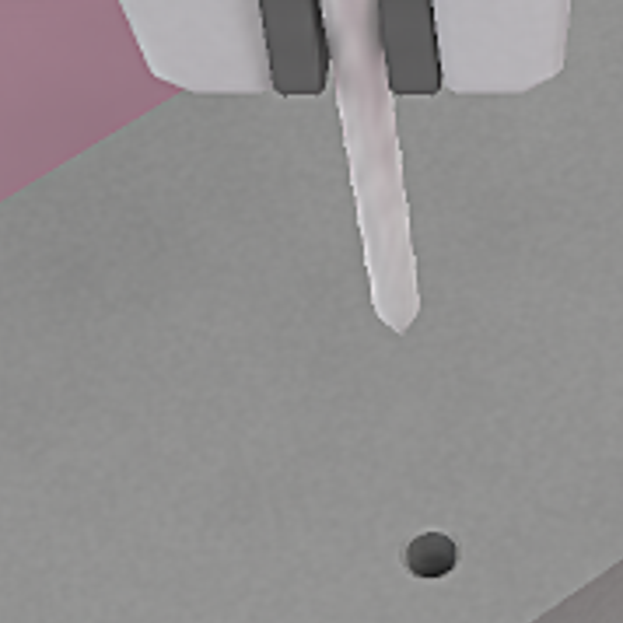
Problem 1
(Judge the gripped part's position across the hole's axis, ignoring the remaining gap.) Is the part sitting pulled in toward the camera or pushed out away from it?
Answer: Pushed out away from the camera, 4.6 mm.

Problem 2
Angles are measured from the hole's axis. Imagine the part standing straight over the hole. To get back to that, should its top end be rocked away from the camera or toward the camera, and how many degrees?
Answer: Away from the camera, 10 degrees.

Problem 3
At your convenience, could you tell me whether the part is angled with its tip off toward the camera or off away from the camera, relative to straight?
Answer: Away

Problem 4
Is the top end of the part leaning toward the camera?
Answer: Yes

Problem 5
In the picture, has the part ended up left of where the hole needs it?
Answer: No

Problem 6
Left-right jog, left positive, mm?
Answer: 1.3 mm

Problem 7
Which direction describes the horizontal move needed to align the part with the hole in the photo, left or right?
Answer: Left
